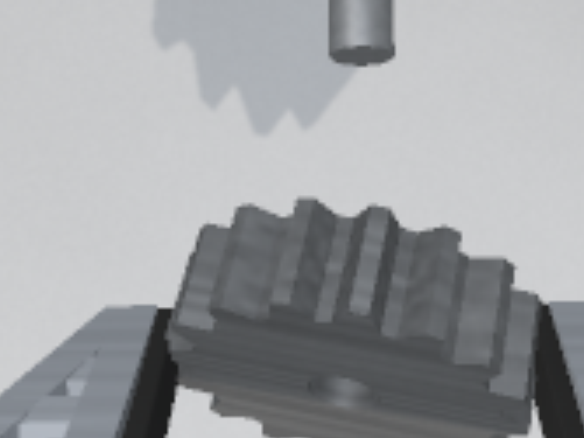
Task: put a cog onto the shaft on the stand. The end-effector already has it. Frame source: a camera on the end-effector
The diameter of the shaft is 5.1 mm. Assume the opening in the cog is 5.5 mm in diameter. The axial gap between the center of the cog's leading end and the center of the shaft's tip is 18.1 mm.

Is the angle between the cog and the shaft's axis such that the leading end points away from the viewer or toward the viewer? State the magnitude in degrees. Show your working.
If it were straight, the cog would be seen about 82° from end-on
It's seen about 64° from end-on
Its tail end leans 82 - 64 = 18° toward the viewer, so its leading end points away from the viewer
So: away, 18°
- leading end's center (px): (364, 293)
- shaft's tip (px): (362, 56)
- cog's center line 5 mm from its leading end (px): (351, 354)
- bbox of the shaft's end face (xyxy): [329, 46, 394, 65]
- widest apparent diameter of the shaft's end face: 64 px
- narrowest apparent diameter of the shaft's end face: 20 px
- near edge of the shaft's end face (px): (361, 46)
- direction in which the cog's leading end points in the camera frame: [0.19, -0.77, 0.61]
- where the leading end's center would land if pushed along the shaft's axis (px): (361, 66)
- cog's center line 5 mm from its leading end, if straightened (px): (365, 360)
